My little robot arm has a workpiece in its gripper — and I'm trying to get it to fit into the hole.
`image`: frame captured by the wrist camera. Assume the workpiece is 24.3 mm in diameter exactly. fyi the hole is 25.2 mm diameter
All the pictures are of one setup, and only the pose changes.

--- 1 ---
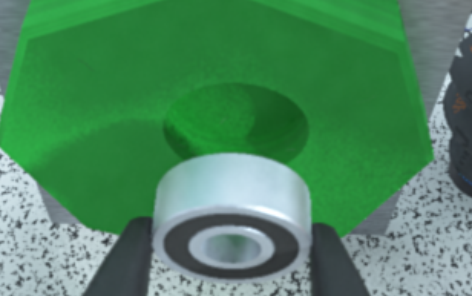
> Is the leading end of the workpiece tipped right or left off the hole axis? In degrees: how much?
0.0°
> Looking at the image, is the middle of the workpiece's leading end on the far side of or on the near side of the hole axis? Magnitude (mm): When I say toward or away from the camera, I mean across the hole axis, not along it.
0 mm
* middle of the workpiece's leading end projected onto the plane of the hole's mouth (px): (235, 132)
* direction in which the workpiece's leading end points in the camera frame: [0.03, -0.78, 0.62]

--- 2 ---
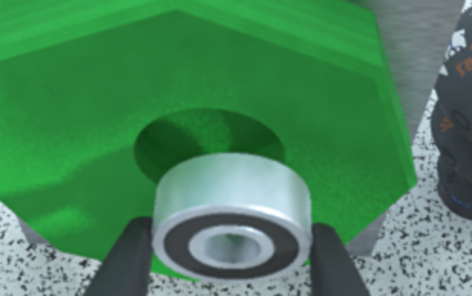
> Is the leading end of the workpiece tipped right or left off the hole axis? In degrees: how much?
0.0°
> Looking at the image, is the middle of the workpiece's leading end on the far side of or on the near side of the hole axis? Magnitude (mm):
1 mm to the far side
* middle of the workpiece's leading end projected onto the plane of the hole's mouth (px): (234, 162)
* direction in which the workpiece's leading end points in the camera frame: [0.03, -0.78, 0.62]

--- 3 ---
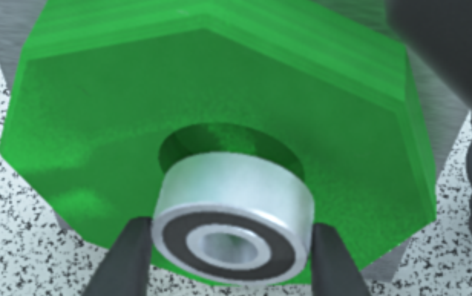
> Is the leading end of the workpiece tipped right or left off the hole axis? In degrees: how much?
0.0°
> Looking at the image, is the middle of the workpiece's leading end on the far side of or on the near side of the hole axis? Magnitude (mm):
3 mm to the near side
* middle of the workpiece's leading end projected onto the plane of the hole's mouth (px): (245, 164)
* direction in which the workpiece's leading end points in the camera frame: [0.17, -0.77, 0.61]

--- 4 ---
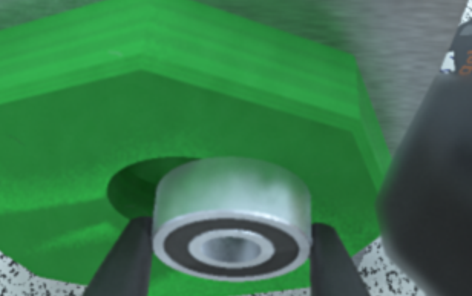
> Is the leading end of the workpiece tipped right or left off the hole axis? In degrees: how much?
0.0°
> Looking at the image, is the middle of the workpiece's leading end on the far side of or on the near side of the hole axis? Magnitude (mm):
1 mm to the near side
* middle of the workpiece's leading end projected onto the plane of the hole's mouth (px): (233, 197)
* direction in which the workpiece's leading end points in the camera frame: [0.03, -0.82, 0.57]

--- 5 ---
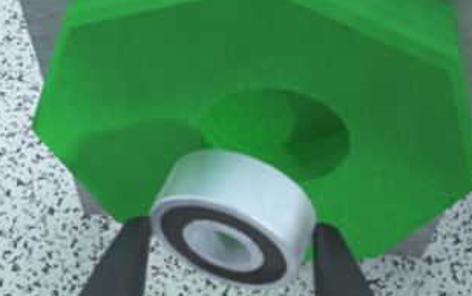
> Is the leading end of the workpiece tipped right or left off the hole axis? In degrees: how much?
12.2° right
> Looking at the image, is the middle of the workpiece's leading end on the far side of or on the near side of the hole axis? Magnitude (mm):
3 mm to the far side
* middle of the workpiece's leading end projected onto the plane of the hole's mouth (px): (251, 146)
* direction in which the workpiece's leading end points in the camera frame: [0.35, -0.73, 0.59]

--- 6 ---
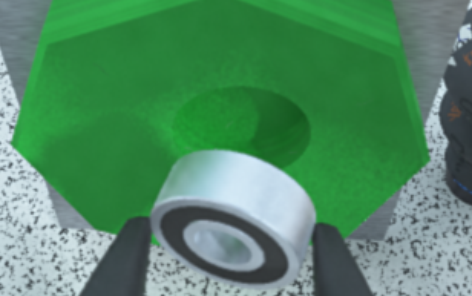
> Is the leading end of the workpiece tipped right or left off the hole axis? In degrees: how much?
16.9° right
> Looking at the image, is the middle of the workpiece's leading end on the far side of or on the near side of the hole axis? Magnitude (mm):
4 mm to the near side
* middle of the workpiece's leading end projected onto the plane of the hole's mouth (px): (244, 119)
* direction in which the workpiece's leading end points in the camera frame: [0.32, -0.73, 0.60]
